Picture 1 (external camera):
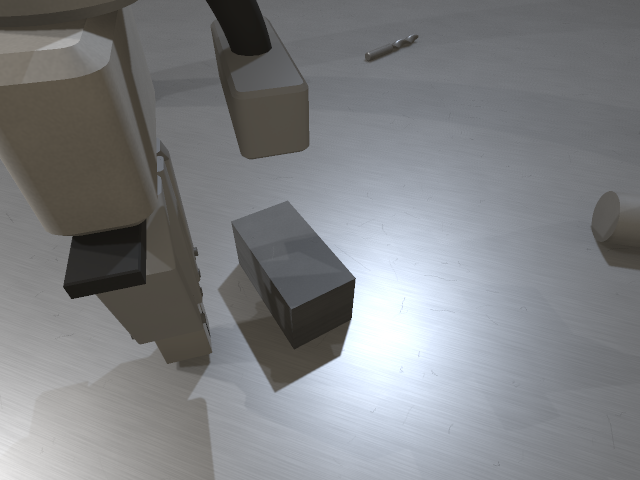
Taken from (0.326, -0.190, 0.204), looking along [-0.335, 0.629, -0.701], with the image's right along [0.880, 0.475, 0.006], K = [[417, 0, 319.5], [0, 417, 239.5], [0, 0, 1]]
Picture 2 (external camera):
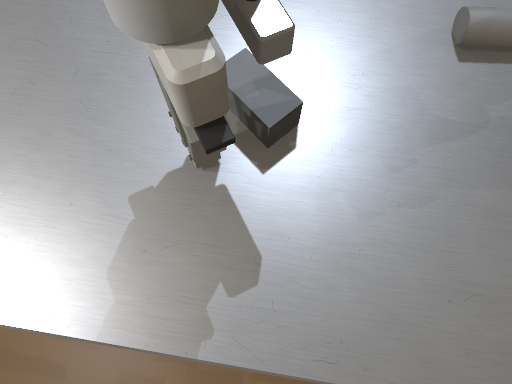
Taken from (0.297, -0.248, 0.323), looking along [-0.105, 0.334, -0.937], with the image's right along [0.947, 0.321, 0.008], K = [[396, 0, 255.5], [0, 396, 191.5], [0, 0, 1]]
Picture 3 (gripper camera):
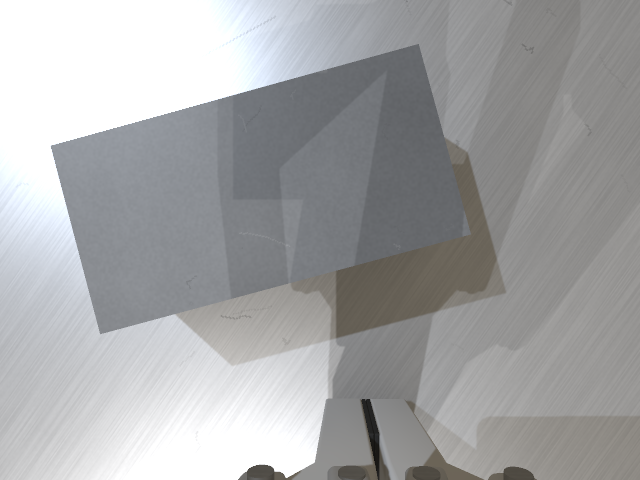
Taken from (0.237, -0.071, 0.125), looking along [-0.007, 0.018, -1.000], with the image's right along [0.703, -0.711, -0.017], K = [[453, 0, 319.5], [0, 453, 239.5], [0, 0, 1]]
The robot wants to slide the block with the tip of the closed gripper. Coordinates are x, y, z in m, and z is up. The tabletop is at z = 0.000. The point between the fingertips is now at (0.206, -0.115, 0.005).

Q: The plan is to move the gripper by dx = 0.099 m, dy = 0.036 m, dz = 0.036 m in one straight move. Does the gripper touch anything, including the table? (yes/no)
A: yes

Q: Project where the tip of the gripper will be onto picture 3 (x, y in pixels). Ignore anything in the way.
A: (620, 12)

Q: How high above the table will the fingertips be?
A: 0.041 m

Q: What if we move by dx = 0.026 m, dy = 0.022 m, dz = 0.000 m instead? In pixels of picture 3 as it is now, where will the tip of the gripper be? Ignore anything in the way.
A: (374, 315)

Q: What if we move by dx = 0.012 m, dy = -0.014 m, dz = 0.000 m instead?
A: (435, 446)
